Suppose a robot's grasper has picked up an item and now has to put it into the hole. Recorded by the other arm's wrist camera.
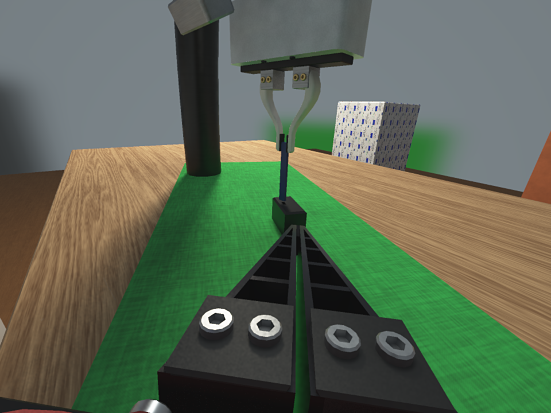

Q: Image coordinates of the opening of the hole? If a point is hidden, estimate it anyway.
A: (283, 203)

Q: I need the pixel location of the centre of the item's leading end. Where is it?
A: (282, 200)

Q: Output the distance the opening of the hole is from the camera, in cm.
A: 27.4 cm

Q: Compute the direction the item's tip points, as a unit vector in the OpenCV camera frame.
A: [-0.04, 0.92, 0.38]

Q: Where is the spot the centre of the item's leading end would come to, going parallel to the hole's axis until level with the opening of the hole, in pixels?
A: (282, 203)

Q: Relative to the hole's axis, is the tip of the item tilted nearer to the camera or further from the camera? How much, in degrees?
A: 0°

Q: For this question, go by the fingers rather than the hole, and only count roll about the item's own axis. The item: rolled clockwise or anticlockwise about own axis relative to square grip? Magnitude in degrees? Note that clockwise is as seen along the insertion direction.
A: Can't tell exactly from this view: probably between 48° clockwise and 19° anticlockwise. A closer look or another angle would help.

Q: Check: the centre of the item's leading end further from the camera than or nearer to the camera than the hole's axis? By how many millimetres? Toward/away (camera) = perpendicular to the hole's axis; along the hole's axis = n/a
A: Hard to tell from this view: probably between 7.0 mm nearer and 7.0 mm further. A closer look or another angle would help.

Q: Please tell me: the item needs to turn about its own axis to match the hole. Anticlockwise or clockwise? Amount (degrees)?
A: Unclear from this view: probably between 42° clockwise and 25° anticlockwise. I'd look again from closer, or from another side.
